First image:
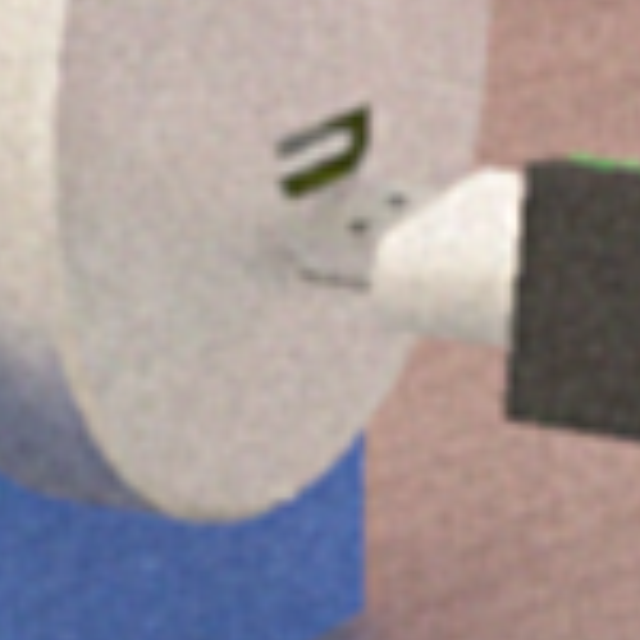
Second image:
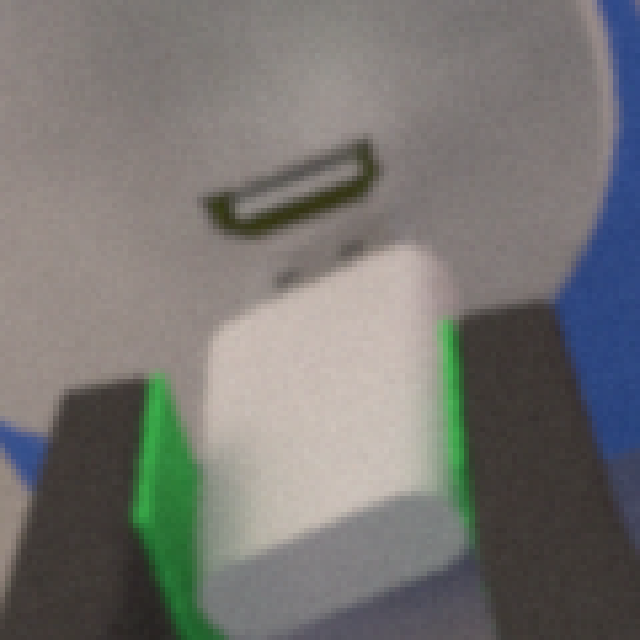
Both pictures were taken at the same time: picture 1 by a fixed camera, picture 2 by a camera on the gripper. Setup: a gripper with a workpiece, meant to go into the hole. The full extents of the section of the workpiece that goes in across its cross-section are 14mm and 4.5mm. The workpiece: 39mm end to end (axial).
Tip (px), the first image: (331, 234)
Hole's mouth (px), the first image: (323, 155)
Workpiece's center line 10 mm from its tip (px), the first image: (444, 250)
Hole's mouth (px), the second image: (296, 195)
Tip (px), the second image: (331, 255)
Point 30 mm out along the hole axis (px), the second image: (291, 421)
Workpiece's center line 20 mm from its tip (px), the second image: (331, 401)
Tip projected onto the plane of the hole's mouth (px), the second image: (331, 252)
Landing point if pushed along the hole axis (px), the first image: (326, 233)

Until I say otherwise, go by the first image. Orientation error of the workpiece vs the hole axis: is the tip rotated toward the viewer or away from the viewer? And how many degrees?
0°

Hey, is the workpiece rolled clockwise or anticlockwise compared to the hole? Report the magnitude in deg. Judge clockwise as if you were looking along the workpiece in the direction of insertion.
6° anticlockwise

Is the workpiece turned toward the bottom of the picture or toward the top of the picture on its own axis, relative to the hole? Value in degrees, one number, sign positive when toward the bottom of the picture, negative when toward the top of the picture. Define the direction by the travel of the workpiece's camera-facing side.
6

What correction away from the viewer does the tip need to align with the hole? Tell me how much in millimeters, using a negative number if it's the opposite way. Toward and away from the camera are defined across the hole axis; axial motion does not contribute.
-2.2

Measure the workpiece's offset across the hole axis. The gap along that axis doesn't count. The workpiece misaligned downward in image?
Yes

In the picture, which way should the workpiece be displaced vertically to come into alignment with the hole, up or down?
Up

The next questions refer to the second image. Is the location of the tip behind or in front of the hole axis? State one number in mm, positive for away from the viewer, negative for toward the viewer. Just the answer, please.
5.7

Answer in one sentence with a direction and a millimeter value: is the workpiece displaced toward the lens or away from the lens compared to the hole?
It is displaced 5.7 mm away from the lens.

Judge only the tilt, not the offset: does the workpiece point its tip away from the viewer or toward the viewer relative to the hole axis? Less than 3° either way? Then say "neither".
neither
